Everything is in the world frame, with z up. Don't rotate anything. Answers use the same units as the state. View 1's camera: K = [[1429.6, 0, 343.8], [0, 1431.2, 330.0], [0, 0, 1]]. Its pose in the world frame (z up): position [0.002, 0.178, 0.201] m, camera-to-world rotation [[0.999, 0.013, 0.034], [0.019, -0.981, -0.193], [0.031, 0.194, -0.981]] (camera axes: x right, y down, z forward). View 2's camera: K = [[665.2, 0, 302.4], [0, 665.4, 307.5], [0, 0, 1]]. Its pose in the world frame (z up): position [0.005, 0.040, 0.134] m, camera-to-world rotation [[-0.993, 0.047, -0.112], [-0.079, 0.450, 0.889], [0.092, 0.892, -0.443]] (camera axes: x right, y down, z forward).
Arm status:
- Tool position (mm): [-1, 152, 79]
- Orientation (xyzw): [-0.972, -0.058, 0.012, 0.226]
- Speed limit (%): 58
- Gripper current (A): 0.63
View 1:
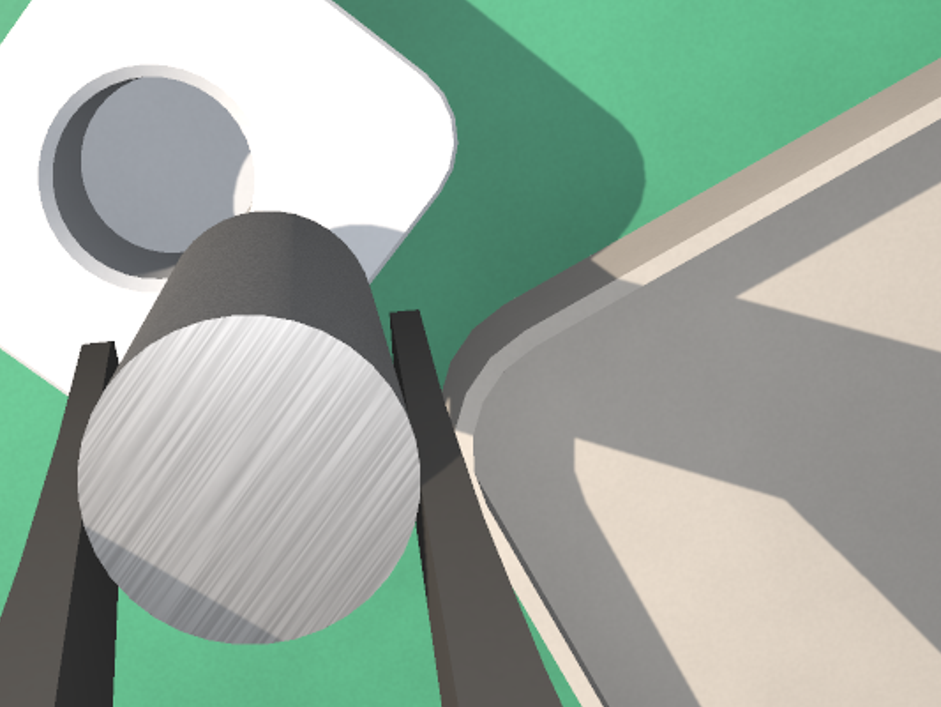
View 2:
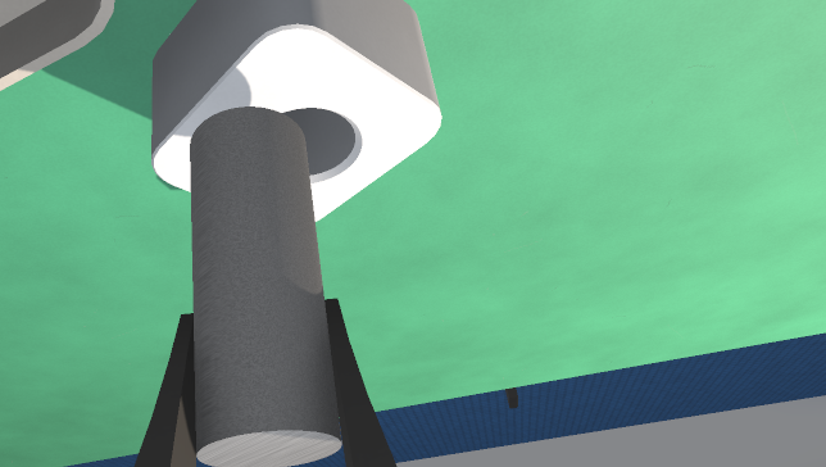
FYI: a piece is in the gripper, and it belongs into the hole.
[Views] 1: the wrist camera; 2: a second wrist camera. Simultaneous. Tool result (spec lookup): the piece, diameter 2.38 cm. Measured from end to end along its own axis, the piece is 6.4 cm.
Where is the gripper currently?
[-1, 152, 79]
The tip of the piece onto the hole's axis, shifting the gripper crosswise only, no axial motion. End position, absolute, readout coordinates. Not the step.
[-15, 166, 79]
